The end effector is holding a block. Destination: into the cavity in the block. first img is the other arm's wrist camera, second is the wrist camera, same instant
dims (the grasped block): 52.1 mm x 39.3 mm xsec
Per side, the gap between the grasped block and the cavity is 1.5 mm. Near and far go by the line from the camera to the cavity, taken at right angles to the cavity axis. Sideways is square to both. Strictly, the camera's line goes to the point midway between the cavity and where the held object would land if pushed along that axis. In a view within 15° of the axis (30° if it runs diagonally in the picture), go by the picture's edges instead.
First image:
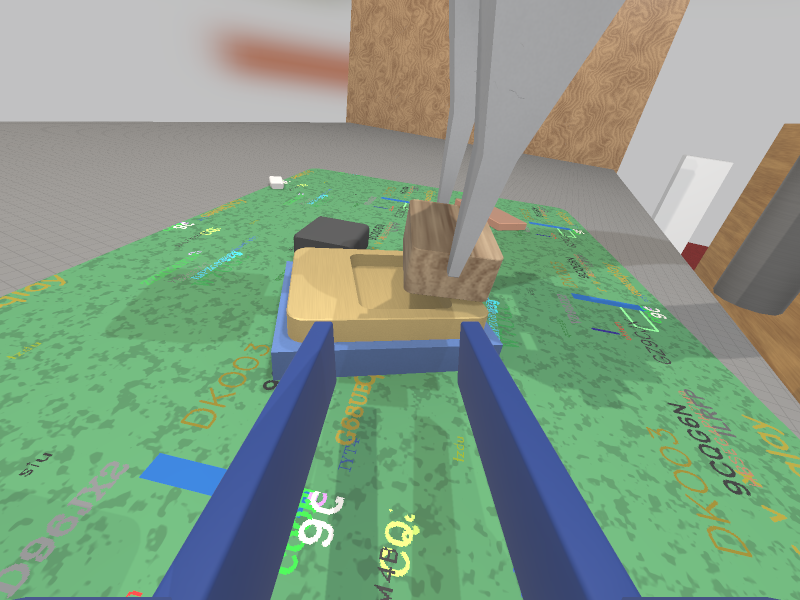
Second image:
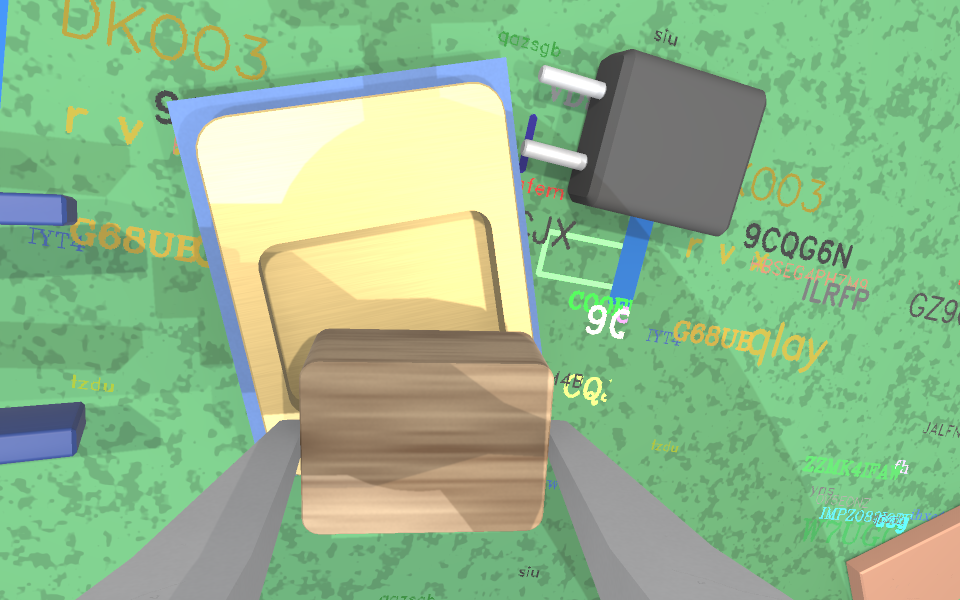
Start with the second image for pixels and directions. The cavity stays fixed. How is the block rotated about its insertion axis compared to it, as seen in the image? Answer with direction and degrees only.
clockwise 11 degrees

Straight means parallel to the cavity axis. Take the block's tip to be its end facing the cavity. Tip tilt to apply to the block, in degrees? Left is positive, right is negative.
+8°

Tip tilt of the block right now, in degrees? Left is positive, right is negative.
-8°

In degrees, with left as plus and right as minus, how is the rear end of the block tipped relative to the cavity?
+8°

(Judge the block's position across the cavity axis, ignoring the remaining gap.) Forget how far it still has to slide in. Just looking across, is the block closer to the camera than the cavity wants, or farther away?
farther away

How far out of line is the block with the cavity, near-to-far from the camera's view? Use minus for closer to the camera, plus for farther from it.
+24 mm

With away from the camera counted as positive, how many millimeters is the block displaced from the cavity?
24 mm
